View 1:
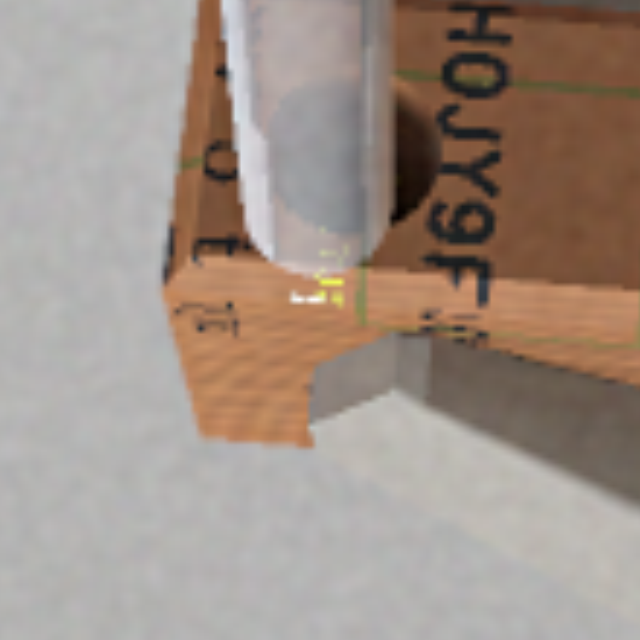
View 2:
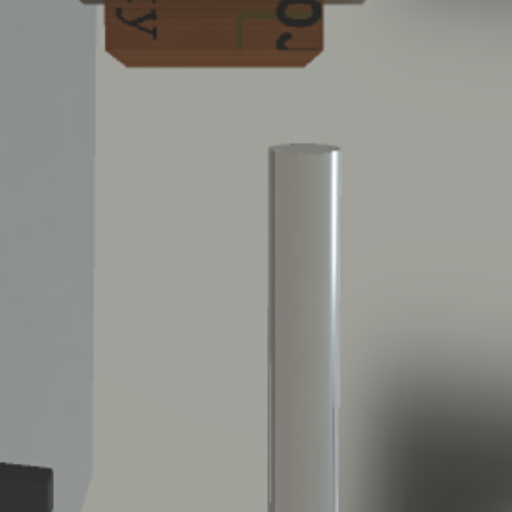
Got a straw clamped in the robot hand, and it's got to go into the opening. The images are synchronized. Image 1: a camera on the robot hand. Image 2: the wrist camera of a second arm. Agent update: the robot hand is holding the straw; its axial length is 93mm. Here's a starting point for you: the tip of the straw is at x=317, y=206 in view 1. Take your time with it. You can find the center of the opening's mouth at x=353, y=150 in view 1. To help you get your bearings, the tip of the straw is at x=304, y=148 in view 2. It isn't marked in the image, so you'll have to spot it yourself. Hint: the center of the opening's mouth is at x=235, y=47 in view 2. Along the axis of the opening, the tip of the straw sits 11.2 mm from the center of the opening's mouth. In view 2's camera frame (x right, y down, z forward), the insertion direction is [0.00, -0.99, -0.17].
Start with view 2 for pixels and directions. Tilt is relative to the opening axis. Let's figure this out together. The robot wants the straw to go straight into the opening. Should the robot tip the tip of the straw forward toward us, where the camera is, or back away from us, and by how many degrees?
Forward toward us, 2 degrees.

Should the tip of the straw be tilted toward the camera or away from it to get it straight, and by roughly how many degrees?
Toward the camera, 2°

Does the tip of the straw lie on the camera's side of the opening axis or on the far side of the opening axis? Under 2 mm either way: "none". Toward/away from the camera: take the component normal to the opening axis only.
none

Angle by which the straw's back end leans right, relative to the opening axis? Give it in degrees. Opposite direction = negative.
0

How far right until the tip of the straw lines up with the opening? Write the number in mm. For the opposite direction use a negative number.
-7.6

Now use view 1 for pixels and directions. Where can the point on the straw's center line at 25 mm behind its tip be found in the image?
x=308, y=31

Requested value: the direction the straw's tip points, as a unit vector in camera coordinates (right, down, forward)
[-0.03, 0.40, 0.91]

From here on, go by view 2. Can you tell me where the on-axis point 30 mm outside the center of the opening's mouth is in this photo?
x=236, y=313

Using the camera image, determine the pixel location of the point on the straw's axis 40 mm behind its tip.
x=302, y=491

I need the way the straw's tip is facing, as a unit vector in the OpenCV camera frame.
[0.00, -0.99, -0.14]

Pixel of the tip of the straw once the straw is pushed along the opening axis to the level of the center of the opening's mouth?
x=304, y=47

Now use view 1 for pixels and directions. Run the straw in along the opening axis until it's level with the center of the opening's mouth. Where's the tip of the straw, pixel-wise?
x=326, y=272

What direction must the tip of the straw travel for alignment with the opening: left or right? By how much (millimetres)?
Right, 2.4 mm
